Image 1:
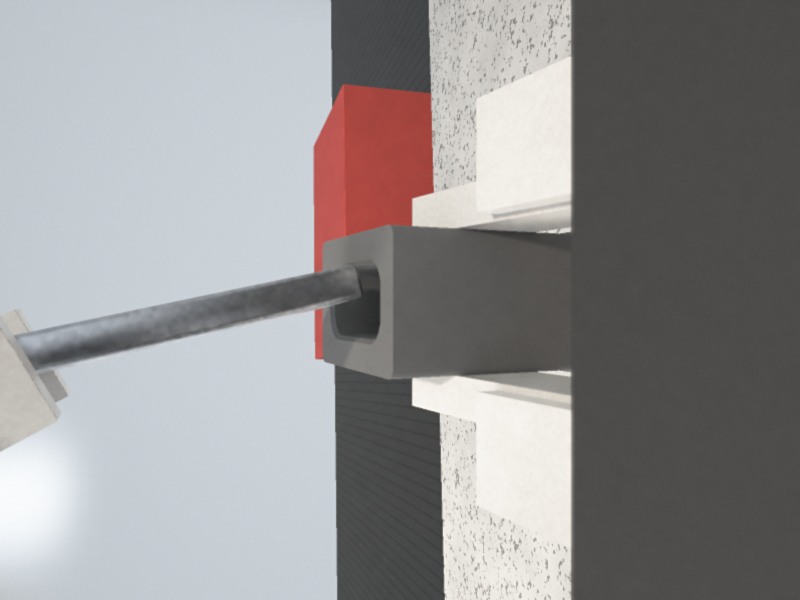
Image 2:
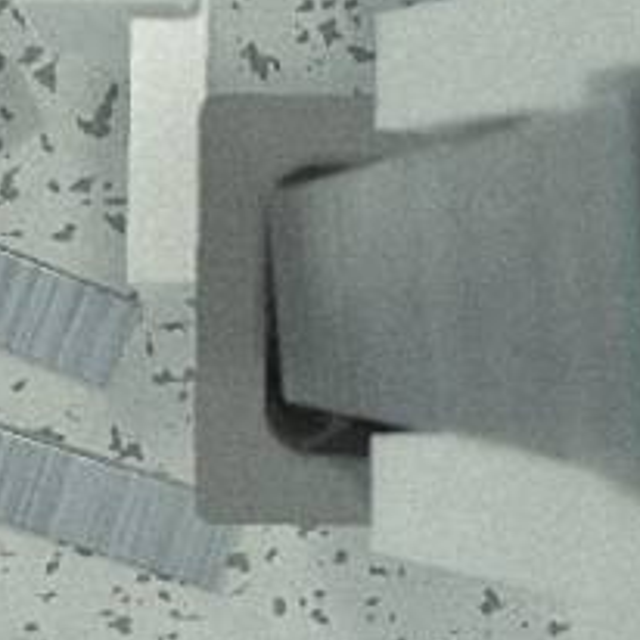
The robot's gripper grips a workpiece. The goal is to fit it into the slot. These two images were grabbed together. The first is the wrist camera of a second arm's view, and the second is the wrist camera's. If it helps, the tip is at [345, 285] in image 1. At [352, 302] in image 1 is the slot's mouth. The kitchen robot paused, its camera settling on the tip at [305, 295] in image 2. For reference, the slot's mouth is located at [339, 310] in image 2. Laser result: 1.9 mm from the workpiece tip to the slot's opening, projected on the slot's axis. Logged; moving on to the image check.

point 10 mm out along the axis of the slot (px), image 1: [298, 302]
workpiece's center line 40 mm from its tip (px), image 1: [104, 338]
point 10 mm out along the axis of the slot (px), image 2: [341, 311]
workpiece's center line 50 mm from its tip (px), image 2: [482, 288]
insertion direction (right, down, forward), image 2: [-0.01, 0.00, 1.00]
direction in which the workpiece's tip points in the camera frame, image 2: [-0.22, 0.01, 0.98]
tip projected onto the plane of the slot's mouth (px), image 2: [305, 295]
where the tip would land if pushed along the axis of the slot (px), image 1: [355, 285]
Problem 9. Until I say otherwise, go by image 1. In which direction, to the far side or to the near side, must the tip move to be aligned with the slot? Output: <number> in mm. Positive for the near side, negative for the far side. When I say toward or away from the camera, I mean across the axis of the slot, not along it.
-1
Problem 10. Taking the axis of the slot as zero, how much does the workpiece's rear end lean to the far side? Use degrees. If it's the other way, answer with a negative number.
-0.8
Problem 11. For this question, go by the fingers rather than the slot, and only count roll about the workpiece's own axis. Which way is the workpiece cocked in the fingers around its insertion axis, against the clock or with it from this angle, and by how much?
Against the clock, 5.6°
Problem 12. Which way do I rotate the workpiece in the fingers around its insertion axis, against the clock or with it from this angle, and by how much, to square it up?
With the clock, 5.6°
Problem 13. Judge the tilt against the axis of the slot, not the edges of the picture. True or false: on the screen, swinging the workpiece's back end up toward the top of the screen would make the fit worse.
False
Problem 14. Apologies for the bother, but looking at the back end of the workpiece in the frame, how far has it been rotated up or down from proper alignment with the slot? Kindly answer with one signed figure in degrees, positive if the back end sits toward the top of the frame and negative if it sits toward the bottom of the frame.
-12.3°
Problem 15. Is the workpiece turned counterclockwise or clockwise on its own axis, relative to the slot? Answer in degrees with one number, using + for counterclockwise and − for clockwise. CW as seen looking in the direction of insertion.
5.7
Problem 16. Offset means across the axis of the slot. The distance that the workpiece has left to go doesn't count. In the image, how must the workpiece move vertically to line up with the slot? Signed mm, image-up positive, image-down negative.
-3 mm
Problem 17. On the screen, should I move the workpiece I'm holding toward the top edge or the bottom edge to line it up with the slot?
bottom
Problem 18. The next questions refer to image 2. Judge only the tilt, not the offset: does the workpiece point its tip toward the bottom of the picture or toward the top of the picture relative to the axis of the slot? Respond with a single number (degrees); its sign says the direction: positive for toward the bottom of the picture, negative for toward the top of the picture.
0.5
